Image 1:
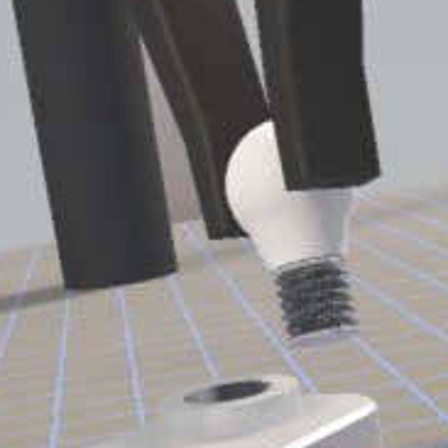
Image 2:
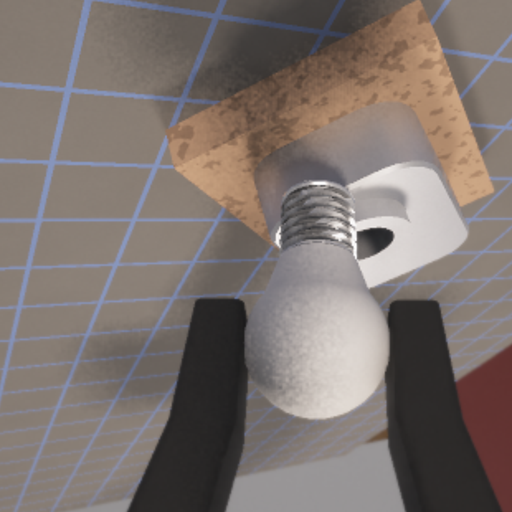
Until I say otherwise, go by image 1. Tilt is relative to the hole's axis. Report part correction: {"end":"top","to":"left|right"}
{"end":"top","to":"right"}
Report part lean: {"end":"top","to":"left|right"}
{"end":"top","to":"left"}
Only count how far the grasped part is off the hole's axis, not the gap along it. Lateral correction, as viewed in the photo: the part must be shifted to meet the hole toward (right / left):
Left
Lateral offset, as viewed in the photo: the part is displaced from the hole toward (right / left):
Right
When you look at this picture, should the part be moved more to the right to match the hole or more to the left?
left
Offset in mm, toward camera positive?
-23 mm
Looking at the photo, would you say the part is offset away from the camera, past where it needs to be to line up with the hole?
Yes
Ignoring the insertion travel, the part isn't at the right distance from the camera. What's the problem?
It's too far from the camera.
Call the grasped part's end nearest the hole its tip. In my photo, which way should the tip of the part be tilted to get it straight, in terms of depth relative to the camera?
Away from the camera
